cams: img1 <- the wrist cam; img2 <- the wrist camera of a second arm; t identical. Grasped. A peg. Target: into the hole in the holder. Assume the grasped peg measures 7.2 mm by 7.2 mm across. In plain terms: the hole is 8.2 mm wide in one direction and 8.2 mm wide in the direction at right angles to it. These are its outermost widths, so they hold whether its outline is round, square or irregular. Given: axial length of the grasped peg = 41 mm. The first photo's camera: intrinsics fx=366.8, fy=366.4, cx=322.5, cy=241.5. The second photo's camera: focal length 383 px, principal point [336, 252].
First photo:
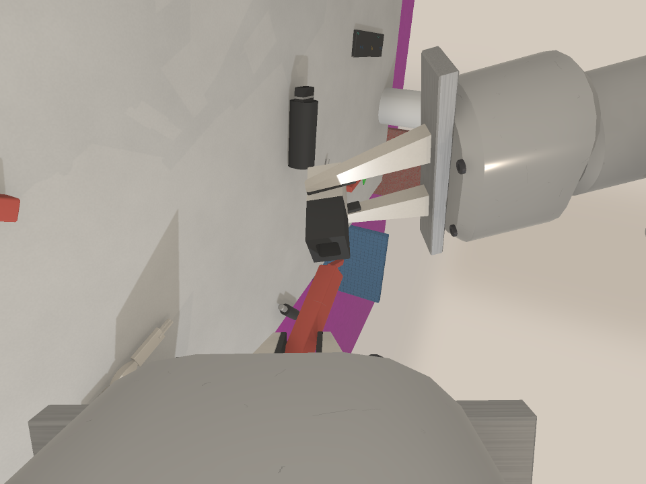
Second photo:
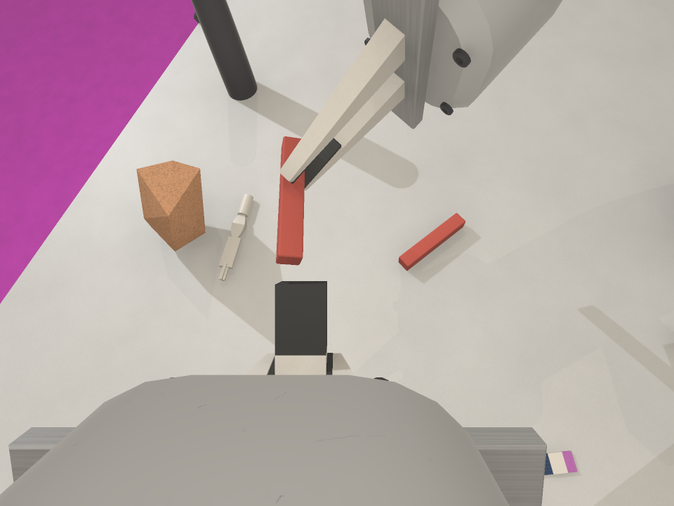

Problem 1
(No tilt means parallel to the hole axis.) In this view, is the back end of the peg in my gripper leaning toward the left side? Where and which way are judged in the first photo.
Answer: Yes

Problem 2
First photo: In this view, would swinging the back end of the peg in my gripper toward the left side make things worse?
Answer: Yes

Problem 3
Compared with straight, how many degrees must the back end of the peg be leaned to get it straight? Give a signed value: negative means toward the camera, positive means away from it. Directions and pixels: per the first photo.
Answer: -5°

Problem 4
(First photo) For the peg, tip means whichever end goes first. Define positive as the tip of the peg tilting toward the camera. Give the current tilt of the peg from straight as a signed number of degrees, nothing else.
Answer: 5

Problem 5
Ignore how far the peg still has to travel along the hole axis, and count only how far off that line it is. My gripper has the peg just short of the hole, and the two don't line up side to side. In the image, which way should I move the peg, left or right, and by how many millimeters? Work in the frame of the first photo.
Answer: Left, 0.9 mm

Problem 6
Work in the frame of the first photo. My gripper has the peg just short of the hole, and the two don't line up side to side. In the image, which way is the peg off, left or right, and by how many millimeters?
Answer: Right, 0.9 mm

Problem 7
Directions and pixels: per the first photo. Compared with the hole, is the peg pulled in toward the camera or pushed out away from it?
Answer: Pushed out

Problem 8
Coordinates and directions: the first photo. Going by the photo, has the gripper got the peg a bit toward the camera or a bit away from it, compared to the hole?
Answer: A bit away from the camera, 3.8 mm.

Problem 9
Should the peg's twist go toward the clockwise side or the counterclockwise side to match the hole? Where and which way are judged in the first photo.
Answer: clockwise

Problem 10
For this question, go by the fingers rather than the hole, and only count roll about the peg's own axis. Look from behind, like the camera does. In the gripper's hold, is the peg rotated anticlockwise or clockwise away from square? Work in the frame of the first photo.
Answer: It's rotated anticlockwise by 25 degrees.

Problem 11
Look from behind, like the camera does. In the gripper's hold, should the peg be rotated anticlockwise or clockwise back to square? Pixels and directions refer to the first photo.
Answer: It should be rotated clockwise by 25 degrees.

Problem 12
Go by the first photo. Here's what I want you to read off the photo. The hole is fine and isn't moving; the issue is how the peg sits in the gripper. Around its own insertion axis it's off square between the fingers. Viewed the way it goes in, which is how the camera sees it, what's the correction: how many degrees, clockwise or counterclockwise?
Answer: 25 degrees clockwise
